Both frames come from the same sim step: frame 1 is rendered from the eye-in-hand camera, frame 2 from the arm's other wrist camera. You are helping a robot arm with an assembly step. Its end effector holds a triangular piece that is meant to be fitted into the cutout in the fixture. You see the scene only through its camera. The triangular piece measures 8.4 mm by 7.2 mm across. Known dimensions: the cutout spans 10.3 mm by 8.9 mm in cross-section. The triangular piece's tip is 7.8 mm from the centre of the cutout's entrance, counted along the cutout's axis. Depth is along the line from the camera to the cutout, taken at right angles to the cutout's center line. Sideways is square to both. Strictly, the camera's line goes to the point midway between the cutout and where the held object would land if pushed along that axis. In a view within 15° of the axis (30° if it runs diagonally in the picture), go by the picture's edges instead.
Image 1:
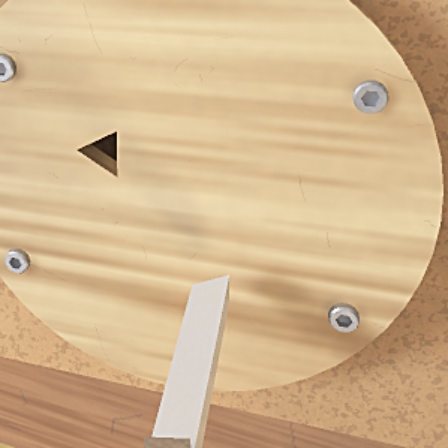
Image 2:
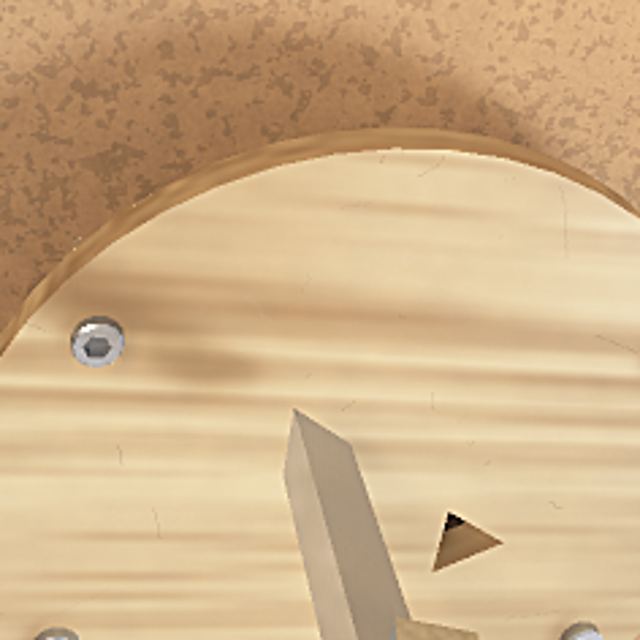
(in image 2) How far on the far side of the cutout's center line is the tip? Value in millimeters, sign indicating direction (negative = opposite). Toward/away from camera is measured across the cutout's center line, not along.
-30.9
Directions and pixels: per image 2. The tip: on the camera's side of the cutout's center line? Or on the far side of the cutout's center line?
camera's side
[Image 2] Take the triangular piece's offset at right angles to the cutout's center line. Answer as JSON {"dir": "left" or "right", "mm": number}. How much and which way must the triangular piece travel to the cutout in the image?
{"dir": "right", "mm": 14.5}
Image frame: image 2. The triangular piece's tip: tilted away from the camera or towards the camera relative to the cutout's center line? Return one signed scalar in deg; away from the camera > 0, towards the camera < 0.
9
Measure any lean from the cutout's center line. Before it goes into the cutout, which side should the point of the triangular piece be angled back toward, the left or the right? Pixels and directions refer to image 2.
It should be angled back toward the right.
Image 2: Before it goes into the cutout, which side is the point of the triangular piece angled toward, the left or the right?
It's angled toward the left.
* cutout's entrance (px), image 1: [103, 153]
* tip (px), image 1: [216, 288]
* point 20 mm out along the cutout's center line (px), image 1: [66, 197]
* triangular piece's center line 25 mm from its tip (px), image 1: [191, 401]
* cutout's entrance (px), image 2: [461, 542]
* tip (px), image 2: [309, 442]
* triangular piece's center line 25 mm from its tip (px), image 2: [354, 601]
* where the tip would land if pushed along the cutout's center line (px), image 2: [299, 395]
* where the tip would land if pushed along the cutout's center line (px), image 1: [222, 266]
